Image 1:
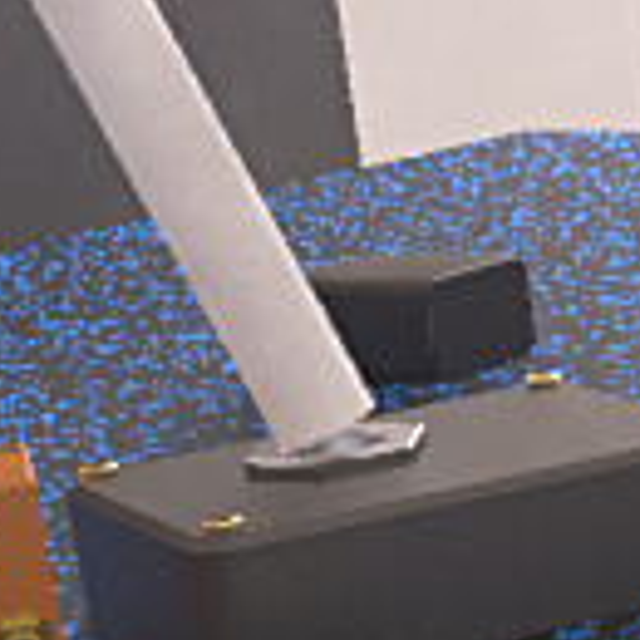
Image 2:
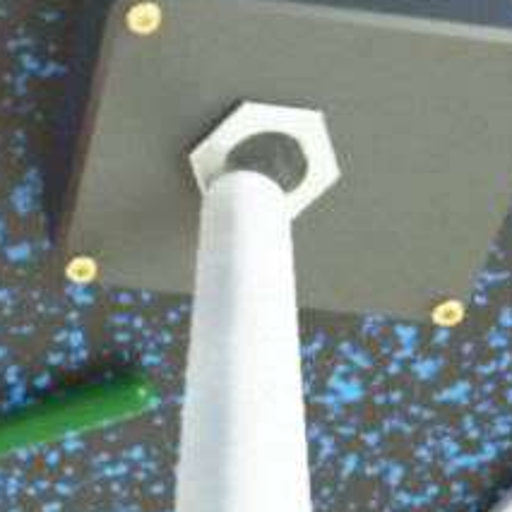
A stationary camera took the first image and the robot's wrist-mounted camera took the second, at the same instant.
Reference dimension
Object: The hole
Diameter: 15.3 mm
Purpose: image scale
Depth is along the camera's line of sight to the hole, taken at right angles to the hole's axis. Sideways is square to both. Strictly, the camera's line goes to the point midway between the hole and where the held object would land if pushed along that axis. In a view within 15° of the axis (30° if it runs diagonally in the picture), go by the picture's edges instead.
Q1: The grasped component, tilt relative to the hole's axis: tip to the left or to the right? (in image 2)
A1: Right

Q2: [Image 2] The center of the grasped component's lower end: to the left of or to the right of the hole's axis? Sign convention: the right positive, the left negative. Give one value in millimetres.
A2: -7.0

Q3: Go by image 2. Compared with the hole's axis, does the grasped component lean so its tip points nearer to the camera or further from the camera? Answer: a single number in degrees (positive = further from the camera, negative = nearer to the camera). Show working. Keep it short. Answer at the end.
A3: Tip at [244, 209]
50 mm back along its center line: [243, 356]
If it were straight, that would be at [342, 418]
The difference has a component of 77.4 px nearer to the camera
At about 5.31 px/mm, that's 77.4 / 5.31 = 14.6 mm
Its tail end leans asin(14.6 / 50) = 17° that way, so its tip points further from the camera
Answer: +17

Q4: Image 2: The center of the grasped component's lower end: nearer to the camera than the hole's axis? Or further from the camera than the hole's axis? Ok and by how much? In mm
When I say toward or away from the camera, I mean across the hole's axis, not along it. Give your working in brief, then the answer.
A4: Image 2: tip at [244, 209], hole at [265, 167]
Image 1: tip at [328, 428], hole at [334, 442]
Let g be the gap along the axis, d the offset away from image 2's camera, and s the offset to the right in image 2
s ≈ -7.0 mm
In image 2 it looks 5.4 mm out along the axis: 0.61 g + 0.79 d + 0.02 s = 5.4
In image 1 it looks 2.2 mm out along the axis: 0.98 g - 0.1 d + 0.15 s = 2.2
Solving: g = 3.7 mm, d = 4.1 mm
Answer: 4.1 mm further

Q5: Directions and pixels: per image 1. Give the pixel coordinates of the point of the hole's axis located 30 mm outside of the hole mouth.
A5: [302, 241]

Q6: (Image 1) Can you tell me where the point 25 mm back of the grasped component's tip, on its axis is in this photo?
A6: [243, 275]

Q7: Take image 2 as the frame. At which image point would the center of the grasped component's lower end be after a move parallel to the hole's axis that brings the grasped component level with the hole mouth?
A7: [238, 197]

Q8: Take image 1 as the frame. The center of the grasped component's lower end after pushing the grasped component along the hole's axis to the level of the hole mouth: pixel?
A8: [332, 452]
